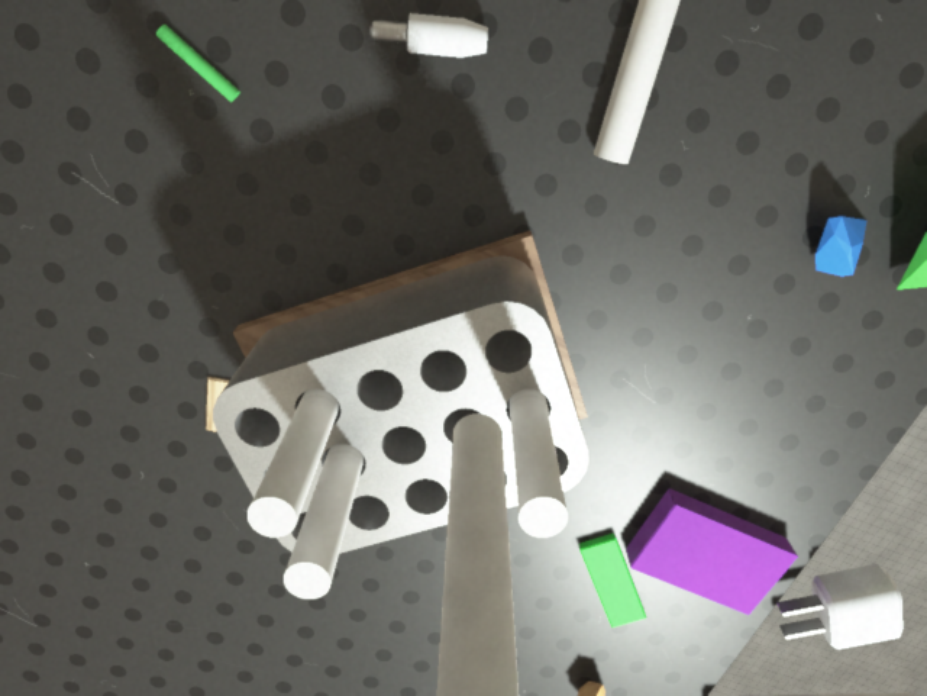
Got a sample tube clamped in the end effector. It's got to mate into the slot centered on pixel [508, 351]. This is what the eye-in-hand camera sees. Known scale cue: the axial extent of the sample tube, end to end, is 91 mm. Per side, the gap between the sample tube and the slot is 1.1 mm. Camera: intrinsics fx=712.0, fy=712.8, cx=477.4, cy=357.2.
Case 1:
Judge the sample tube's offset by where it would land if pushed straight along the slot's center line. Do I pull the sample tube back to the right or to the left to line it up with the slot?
right
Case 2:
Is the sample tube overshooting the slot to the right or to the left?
left
